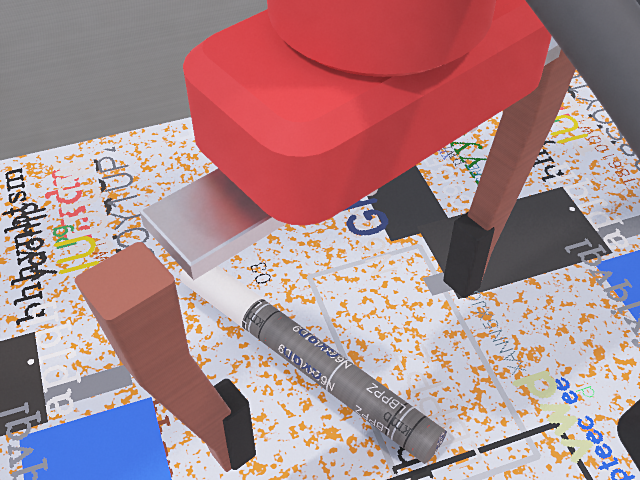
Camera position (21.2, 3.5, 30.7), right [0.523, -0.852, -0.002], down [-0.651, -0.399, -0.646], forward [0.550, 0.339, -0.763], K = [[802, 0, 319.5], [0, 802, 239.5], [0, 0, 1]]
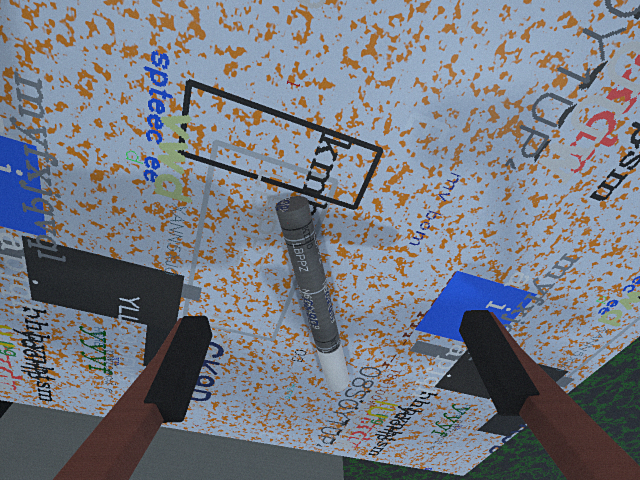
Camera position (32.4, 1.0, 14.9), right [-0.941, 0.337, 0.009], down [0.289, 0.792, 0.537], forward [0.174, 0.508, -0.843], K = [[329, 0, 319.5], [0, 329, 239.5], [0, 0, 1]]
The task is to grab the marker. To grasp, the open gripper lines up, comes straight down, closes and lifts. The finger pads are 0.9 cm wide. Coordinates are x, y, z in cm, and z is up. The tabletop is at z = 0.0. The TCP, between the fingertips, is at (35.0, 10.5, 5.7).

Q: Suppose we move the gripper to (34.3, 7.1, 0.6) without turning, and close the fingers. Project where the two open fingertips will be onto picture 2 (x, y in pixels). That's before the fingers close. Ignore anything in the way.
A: (216, 192) and (426, 187)

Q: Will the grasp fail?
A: Yes.
